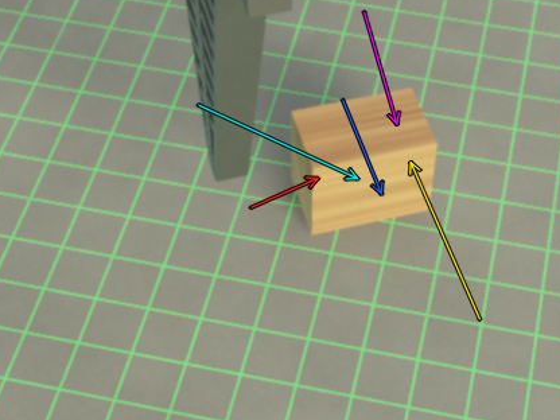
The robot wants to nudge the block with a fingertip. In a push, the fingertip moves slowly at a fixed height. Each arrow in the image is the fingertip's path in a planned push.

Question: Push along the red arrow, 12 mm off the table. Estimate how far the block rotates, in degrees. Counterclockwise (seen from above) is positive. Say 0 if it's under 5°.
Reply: 0
